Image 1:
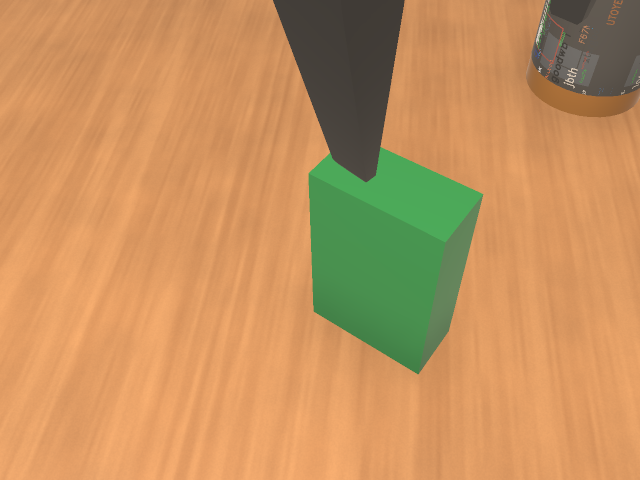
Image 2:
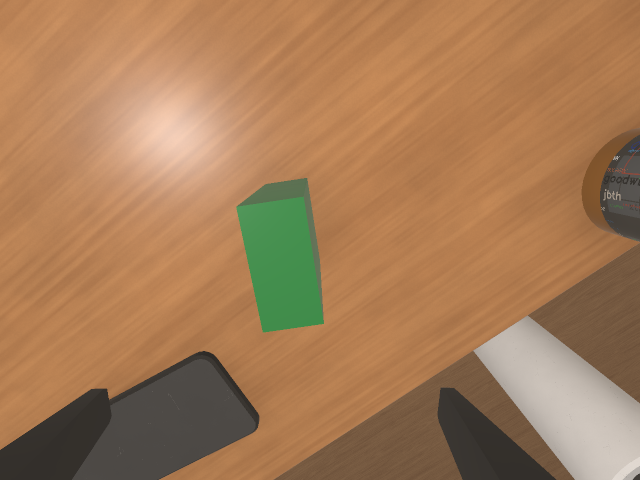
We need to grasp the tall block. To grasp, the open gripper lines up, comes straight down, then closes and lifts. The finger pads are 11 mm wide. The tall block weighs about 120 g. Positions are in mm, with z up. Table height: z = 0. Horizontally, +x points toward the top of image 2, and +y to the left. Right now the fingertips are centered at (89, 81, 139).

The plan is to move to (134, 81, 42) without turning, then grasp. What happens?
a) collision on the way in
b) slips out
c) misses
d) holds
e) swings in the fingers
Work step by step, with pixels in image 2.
Open fingertips: (202, 194) and (381, 196)
Their height above the table: 42 mm
Way in: clear.
The fingers overlap it by 45 mm from their tips.
Width at the pads: 27 mm
Once gripped, the pads press on it head-on.
Weight: about 120 g
Center of mass: (289, 240), 25 mm horizontally from the middle of where it's gripped
The pads can hold that.
Answer: d
